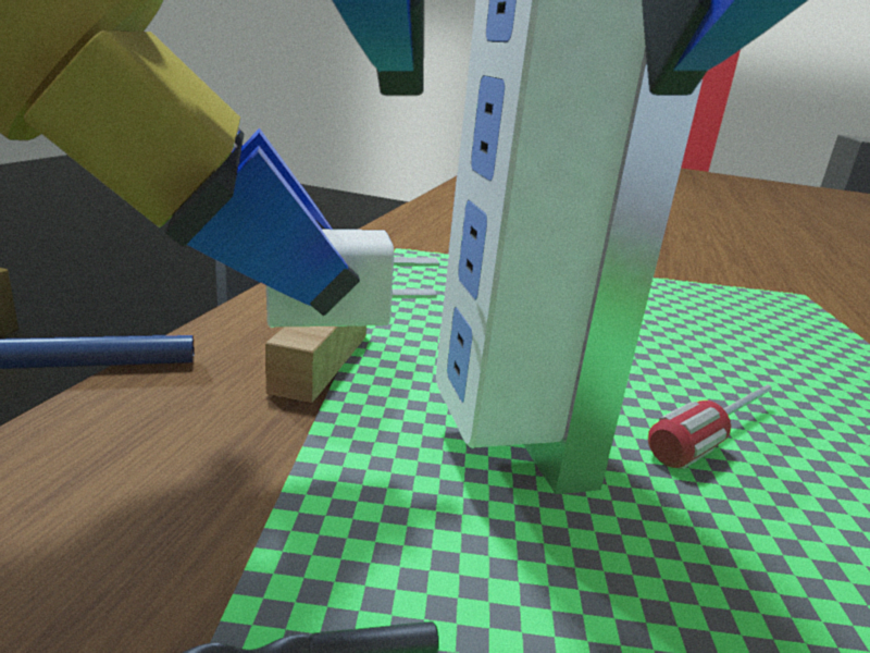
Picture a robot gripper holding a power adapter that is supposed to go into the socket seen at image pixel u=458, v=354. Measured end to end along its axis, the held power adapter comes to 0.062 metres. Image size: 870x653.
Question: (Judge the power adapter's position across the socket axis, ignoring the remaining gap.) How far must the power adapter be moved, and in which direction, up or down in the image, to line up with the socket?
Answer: 29.7 mm down
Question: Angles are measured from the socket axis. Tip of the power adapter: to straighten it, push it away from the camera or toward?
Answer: Away
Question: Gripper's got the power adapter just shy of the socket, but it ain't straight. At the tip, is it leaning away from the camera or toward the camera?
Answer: Toward
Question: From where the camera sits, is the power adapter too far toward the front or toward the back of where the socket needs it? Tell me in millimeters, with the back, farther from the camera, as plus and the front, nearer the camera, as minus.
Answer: -9.3 mm
